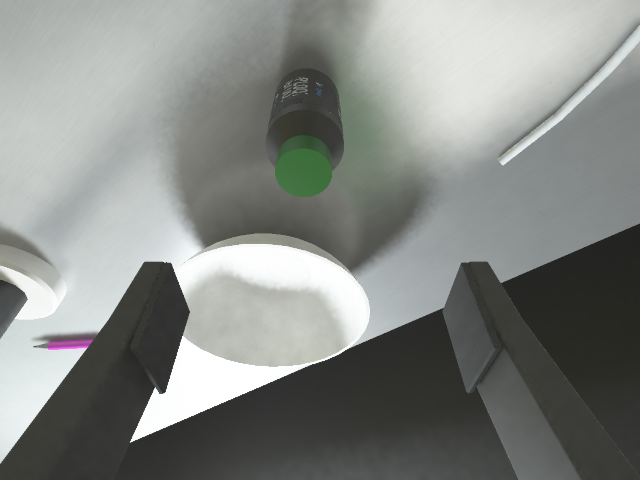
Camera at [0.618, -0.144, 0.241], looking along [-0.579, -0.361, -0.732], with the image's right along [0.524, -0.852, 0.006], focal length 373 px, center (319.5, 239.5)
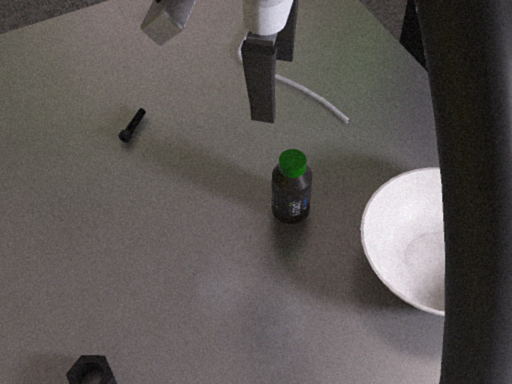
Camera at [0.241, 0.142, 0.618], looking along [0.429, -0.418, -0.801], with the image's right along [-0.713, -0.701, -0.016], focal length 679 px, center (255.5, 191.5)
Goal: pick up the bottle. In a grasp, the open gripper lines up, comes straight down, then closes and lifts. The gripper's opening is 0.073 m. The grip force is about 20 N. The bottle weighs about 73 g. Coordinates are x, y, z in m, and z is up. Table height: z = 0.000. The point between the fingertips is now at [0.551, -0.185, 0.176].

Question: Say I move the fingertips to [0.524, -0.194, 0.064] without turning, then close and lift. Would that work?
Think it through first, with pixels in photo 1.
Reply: Open fingertips: [238, 160] and [372, 161]
Their height above the table: 0.064 m
Way in: clear.
The fingers overlap it by 0.021 m from their tips.
Width at the pads: 0.035 m
Once gripped, the pads press on it about 35° from head-on.
Weight: about 73 g
Center of mass: [305, 128], 0.005 m horizontally from the middle of where it's gripped
The pads can hold that.
Answer: Yes.

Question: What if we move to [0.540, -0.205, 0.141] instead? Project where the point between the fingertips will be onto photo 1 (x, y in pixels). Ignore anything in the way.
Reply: [347, 248]

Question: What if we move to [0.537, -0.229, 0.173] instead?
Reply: [405, 346]

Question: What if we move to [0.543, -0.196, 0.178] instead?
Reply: [335, 321]

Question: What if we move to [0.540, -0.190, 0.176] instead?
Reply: [312, 314]
